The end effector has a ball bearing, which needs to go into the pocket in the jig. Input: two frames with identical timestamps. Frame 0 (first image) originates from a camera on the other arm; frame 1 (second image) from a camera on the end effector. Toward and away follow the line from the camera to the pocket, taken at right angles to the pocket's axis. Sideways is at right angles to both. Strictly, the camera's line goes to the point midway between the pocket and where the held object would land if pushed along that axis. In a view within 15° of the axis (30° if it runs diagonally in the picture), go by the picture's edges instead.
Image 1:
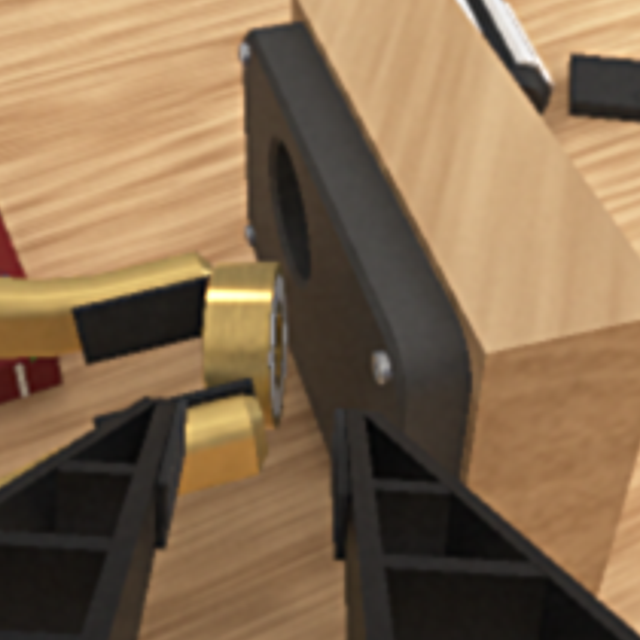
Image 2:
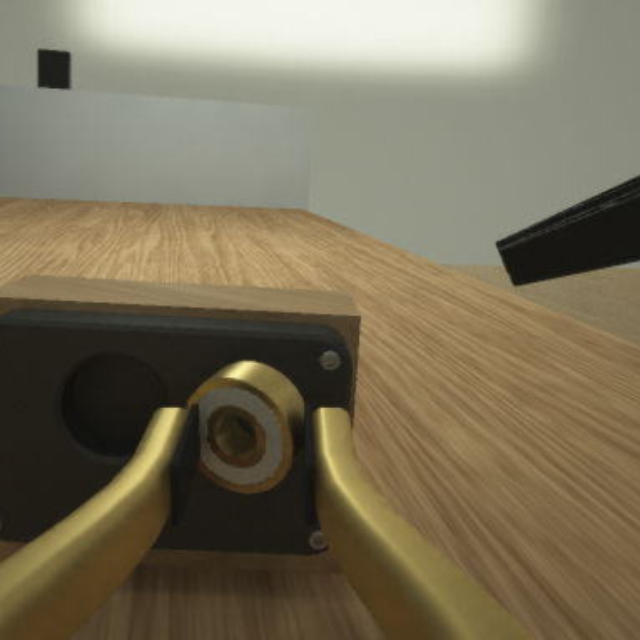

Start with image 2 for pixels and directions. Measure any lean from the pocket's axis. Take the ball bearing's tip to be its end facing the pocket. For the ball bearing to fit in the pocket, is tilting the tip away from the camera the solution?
Yes
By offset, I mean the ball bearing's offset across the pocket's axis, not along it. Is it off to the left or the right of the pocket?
right
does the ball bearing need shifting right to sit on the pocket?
no
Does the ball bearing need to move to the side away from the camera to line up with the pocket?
Yes
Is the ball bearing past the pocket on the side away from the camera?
No
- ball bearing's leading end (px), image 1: (278,345)
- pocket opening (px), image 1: (288,212)
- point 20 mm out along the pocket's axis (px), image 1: (173,234)
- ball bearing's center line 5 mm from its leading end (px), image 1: (244,344)
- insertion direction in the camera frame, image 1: [0.96, -0.17, 0.21]
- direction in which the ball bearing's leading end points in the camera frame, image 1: [1.00, 0.00, -0.09]
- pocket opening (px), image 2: (112,408)
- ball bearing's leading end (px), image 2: (254,416)
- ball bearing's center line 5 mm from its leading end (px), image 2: (244,427)
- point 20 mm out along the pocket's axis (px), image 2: (82,451)
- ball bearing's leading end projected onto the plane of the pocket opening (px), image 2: (257,396)
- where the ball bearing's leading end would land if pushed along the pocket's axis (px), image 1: (347,330)
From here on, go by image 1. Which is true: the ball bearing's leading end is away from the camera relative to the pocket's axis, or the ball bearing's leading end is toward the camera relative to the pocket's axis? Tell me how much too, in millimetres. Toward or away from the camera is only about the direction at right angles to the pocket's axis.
27 mm toward
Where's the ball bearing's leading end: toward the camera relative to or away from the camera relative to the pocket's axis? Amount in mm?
27 mm toward
